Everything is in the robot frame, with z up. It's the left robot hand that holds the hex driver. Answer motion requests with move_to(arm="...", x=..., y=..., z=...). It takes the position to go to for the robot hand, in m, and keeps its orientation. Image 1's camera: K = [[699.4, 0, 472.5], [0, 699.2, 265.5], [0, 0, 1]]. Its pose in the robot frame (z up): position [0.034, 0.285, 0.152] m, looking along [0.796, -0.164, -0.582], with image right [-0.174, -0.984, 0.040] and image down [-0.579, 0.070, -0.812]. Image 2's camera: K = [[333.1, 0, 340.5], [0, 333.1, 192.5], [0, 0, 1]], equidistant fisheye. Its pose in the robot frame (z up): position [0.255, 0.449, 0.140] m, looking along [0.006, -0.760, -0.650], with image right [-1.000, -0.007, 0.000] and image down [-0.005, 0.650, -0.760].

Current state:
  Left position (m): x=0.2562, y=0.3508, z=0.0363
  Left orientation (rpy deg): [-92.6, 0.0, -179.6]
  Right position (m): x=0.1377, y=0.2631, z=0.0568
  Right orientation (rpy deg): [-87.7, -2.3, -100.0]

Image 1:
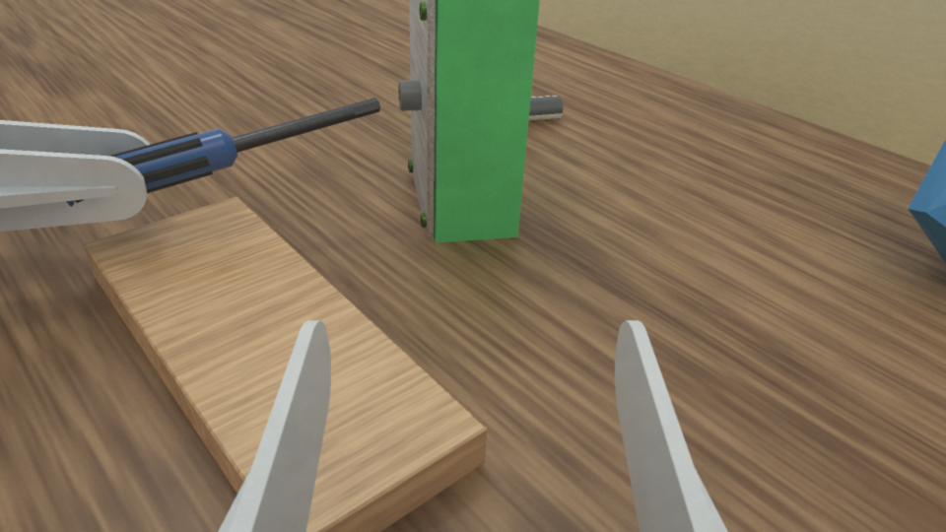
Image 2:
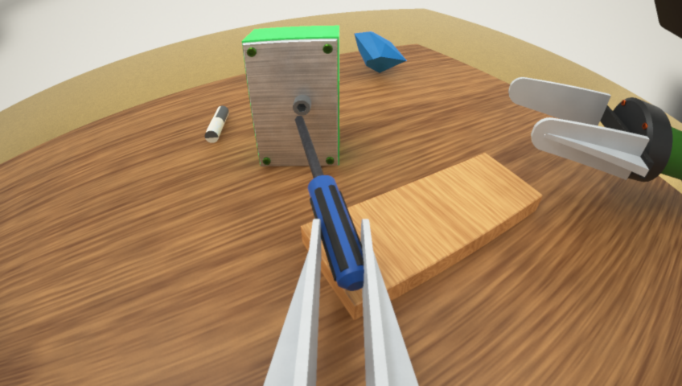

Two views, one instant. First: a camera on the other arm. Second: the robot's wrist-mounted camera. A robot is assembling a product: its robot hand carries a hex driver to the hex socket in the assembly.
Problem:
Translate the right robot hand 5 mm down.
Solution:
move_to(arm="right", x=0.1377, y=0.2631, z=0.0518)
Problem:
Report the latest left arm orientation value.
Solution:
[-92.6, 0.0, -179.6]
